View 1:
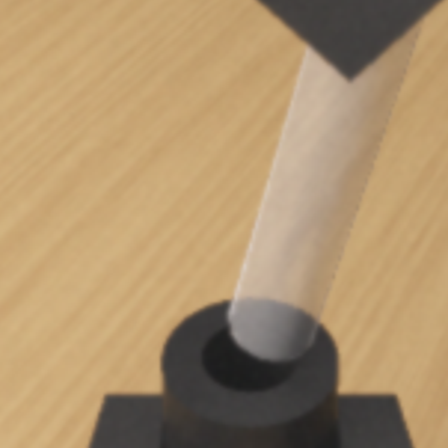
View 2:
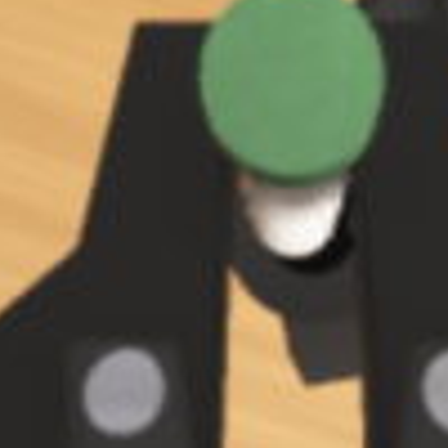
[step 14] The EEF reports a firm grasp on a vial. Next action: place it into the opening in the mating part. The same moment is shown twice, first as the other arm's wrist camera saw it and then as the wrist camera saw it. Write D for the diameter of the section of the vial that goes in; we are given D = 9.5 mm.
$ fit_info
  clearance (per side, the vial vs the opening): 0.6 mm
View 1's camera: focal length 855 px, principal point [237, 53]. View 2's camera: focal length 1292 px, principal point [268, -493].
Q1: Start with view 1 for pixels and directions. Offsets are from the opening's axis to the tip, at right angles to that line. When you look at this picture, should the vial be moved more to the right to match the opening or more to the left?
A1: left
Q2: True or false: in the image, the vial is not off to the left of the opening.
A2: True
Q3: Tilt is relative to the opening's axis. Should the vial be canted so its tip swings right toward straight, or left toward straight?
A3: Right
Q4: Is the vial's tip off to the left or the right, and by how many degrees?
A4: The left, 14°
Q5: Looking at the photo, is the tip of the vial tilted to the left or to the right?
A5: To the left.
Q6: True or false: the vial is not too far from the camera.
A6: False
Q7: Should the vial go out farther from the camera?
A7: No
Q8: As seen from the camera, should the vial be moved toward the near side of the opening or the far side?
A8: near
